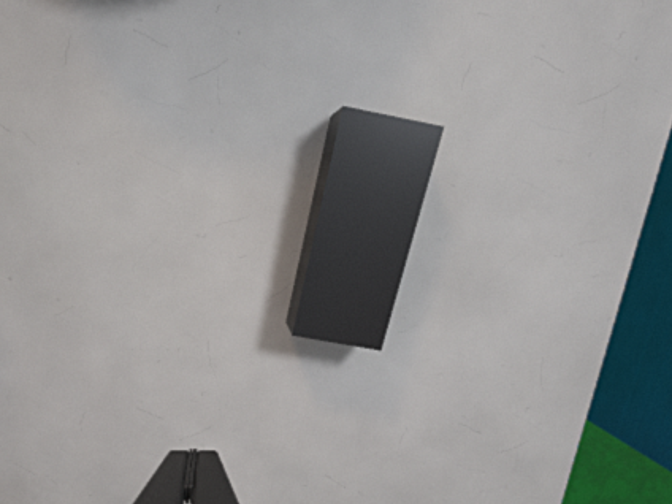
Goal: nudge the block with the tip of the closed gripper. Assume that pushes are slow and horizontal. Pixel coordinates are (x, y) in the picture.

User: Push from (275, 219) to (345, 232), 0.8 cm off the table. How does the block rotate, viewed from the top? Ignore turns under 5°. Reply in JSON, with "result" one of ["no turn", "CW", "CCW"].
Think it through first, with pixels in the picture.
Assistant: In the picture, it goes mostly right.
The center of mass is at (356, 235). Projected to the push's height, it's at (352, 234).
The push's line passes through the center of mass.
Pushing right, through the center of mass, slides it with almost no turn.
Answer: {"result": "no turn"}
